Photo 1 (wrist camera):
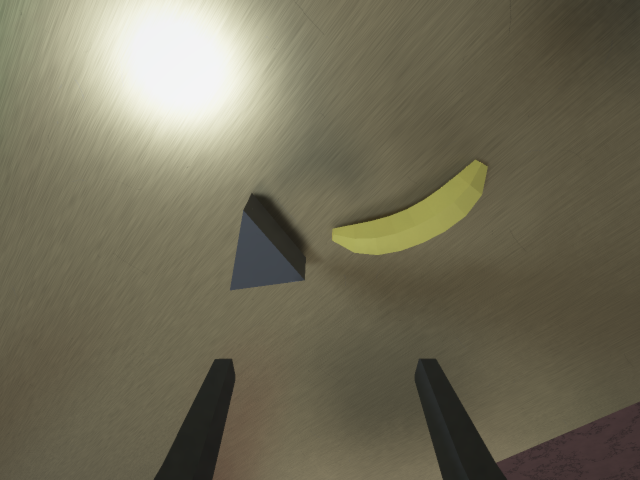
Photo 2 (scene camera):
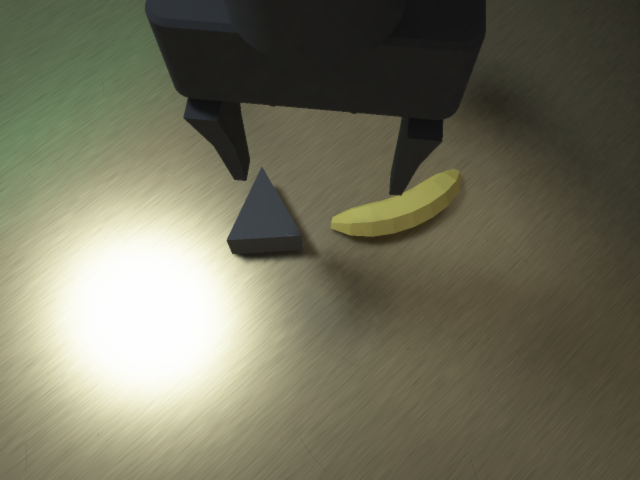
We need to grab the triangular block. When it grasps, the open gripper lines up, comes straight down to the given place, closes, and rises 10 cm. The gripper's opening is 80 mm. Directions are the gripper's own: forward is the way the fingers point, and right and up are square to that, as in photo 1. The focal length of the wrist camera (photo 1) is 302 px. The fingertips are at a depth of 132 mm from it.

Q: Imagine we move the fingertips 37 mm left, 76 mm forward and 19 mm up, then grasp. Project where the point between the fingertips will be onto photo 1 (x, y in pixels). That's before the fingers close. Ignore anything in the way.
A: (263, 240)

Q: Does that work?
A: Yes.
